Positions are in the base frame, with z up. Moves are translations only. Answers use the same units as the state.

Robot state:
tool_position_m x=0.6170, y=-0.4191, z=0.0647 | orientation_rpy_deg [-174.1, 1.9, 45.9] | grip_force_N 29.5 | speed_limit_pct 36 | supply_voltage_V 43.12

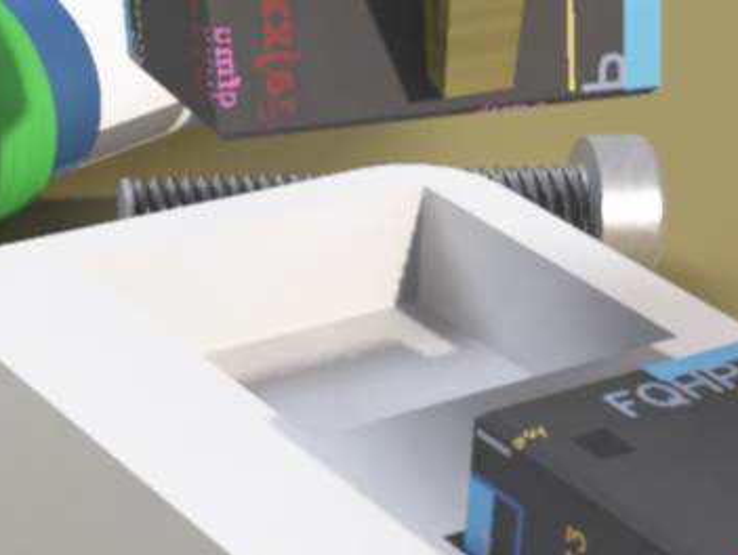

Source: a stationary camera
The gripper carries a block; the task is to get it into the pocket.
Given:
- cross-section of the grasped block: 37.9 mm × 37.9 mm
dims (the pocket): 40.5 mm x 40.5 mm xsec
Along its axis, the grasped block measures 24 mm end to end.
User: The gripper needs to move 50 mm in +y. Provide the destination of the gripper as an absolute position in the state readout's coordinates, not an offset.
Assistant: x=0.6170, y=-0.3691, z=0.0647
